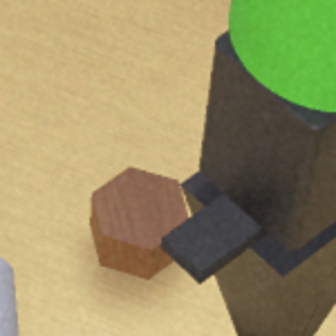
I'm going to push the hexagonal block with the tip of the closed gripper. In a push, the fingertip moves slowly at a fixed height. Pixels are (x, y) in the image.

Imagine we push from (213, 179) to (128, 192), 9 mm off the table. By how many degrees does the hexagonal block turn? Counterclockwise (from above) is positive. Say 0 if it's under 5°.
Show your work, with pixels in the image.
In the image, it goes mostly left.
The center of mass is at (139, 223).
The push's line passes above the center of mass.
Pushing left, above the center of mass, turns it counterclockwise.
Answer: 40
